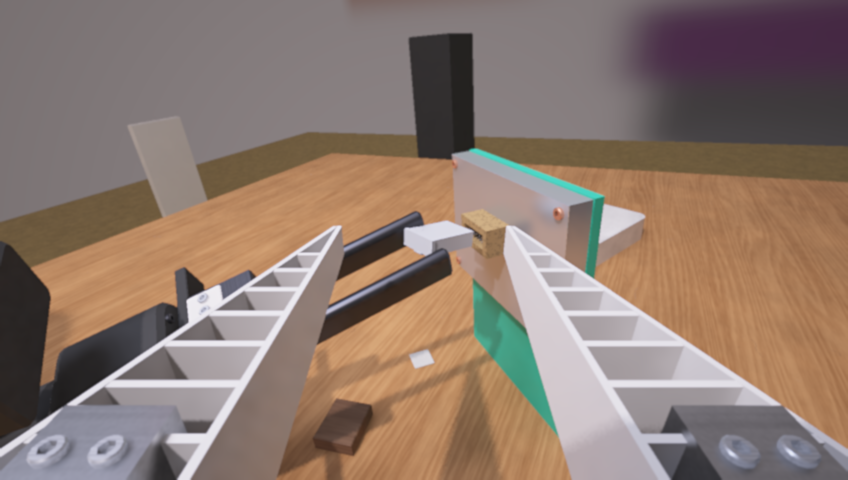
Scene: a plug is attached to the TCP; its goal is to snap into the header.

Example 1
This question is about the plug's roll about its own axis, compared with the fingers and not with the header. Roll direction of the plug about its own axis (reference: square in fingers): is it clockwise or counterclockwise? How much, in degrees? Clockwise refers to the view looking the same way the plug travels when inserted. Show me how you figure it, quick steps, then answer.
Across its leading end, its midline runs from [458, 240] to [460, 225]
Square in the fingers, that would run from [456, 238] to [462, 227]
So it's rolled about 22° counterclockwise
So: Counterclockwise, 22°

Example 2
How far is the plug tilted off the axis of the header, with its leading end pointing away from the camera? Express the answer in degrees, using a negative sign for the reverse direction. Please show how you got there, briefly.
Leading end at [459, 233]
20 mm back along its center line: [431, 239]
If it were straight, that would be at [426, 241]
The difference has a component of 4.0 px closer to the camera
At about 0.61 px/mm, that's 4.0 / 0.61 = 6.6 mm
Its rear end leans asin(6.6 / 20) = 19° that way, so its leading end points farther from the camera
So: 19

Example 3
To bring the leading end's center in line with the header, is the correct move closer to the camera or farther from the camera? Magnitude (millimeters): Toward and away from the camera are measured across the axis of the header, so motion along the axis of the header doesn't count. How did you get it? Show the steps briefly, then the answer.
Leading end at [459, 233], header at [473, 235]
Gap along the axis ≈ 12.9 mm
Pushed straight in, it lands at [479, 228]
Its miss has a component of 8.4 px closer to the camera
Scale that way ≈ 0.76 px/mm
Offset = 8.4 / 0.76 = 11.1 mm
So: Farther, 11.1 mm

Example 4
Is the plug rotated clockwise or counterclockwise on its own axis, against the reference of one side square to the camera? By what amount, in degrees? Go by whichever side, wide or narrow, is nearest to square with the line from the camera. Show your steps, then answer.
Across its leading end, its midline runs from [458, 240] to [460, 225]
Square to the camera, that would run from [461, 240] to [457, 225]
So it's rolled about 26° clockwise
So: Clockwise, 26°

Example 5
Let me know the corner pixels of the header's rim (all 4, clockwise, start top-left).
[464, 222], [482, 235], [482, 249], [464, 235]

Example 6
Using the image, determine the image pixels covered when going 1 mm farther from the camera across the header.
0.7

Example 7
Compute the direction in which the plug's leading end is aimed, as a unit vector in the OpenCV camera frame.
[0.78, -0.18, 0.60]

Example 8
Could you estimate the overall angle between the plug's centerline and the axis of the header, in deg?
19°
